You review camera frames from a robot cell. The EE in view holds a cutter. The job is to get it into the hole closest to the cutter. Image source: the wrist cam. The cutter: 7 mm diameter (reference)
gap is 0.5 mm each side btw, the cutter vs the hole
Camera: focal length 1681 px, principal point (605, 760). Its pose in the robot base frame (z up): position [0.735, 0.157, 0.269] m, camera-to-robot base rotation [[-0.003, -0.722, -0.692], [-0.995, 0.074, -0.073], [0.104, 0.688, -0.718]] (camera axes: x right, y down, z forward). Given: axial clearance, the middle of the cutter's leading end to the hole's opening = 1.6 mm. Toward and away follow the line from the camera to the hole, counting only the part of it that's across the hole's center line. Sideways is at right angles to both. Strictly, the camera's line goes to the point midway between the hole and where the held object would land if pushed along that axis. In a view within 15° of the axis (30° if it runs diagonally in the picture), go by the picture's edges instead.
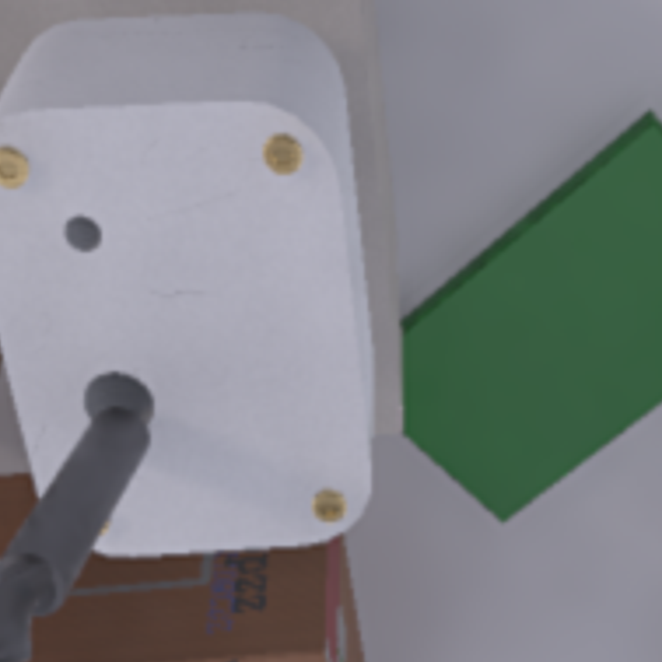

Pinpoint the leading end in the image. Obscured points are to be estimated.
(121, 433)
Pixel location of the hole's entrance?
(119, 403)
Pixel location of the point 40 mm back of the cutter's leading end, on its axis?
(22, 595)
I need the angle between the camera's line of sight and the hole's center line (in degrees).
28°
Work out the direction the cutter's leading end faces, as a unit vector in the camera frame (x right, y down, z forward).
[-0.01, -0.55, 0.84]
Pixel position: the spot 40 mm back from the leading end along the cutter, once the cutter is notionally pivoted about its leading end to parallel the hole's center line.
(71, 627)
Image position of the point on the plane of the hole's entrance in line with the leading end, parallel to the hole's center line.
(123, 427)
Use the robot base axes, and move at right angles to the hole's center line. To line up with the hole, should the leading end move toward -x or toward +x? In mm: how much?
+x, 2.9 mm
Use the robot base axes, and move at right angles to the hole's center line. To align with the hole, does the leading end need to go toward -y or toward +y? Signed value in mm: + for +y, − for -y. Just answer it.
-0.1
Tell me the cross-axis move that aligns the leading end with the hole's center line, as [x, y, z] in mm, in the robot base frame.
[2.9, -0.1, -0.3]
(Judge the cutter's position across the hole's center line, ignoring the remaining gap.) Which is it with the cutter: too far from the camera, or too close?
Too far from the camera, 2.7 mm.
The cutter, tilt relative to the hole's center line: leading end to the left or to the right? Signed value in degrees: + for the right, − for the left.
+7
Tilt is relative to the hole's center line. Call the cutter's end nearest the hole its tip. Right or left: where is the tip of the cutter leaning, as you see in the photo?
right
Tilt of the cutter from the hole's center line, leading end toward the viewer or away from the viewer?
Away
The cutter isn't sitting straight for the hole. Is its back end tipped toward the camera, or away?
Toward
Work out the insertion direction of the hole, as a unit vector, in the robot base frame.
[-0.09, 0.00, -1.00]
